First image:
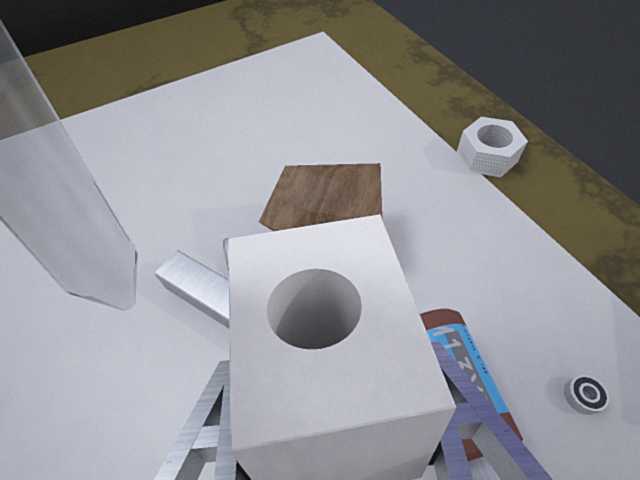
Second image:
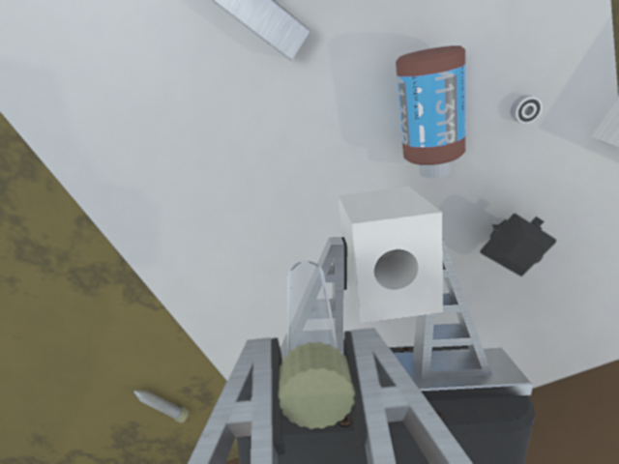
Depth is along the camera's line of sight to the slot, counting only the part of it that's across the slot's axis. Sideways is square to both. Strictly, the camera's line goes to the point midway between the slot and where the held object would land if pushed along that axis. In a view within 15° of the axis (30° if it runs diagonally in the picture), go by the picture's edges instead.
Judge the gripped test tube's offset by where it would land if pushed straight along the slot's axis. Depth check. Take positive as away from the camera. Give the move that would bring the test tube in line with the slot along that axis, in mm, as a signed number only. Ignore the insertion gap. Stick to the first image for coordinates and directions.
-15

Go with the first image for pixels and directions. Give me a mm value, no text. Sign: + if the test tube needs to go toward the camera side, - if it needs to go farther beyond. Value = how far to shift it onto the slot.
15

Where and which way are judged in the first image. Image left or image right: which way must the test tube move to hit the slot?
Image right

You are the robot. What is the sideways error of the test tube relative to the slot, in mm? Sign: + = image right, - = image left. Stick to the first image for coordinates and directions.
-24 mm

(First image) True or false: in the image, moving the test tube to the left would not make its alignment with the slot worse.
False
